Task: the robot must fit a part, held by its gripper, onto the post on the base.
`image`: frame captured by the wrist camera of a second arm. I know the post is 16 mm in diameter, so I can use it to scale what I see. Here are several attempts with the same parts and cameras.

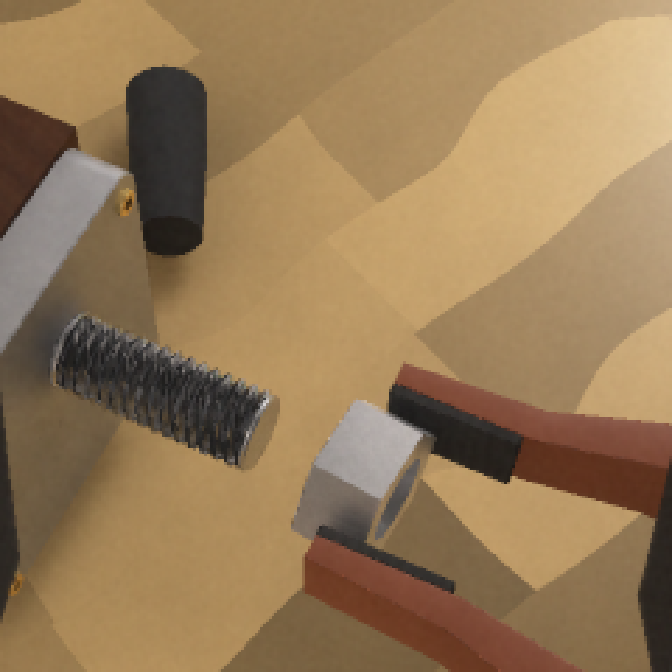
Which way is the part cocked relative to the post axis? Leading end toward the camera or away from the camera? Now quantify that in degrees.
away, 2°
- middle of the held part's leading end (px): (331, 464)

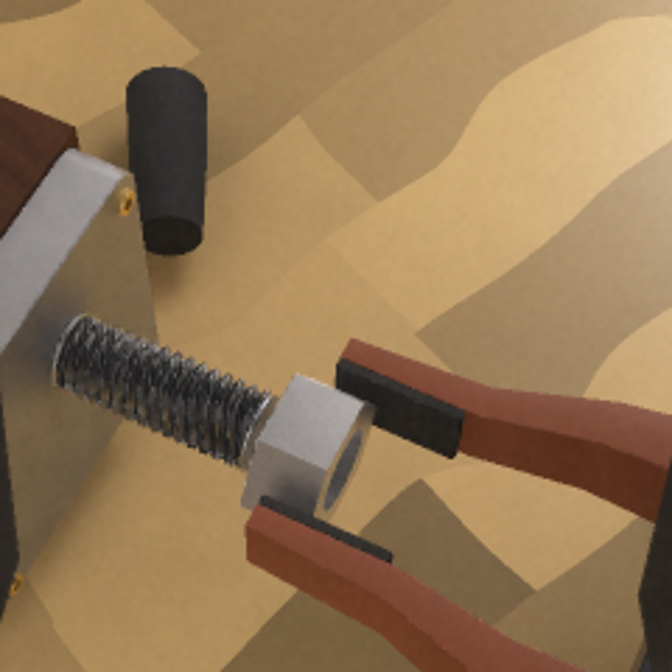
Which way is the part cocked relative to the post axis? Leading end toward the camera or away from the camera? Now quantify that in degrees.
0°
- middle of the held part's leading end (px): (276, 440)
